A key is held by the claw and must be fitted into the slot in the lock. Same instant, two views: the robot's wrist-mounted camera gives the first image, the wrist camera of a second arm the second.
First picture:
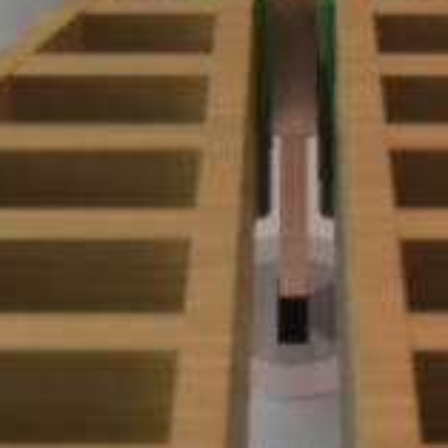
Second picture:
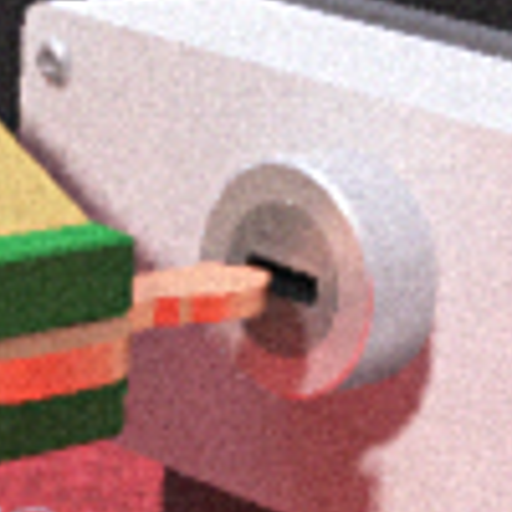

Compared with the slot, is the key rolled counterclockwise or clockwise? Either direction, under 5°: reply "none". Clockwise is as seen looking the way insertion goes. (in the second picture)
none
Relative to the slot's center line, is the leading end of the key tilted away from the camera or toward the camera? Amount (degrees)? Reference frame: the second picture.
Toward, 0.4°
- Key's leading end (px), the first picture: (292, 286)
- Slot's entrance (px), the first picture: (292, 309)
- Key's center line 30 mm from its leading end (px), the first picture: (294, 20)
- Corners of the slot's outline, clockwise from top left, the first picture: (277, 276), (308, 276), (309, 344), (276, 344)
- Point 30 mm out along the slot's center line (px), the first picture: (293, 47)
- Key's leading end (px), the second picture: (259, 284)
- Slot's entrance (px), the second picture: (281, 280)
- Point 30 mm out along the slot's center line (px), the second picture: (38, 325)
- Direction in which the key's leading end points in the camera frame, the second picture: [0.67, -0.22, 0.71]
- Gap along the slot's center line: 2.9 mm
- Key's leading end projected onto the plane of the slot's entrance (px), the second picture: (281, 280)
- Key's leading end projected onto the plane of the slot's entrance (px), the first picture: (292, 310)
